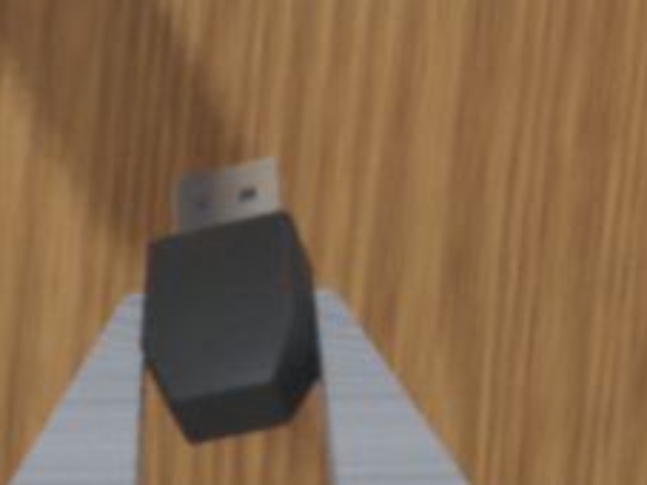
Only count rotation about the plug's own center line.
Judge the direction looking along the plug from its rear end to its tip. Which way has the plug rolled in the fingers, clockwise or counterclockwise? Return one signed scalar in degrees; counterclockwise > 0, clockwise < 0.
17
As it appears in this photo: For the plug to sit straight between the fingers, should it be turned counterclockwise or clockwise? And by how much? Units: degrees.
17° clockwise
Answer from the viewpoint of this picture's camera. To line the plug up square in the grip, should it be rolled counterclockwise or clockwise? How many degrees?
17° clockwise
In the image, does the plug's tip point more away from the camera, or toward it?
away
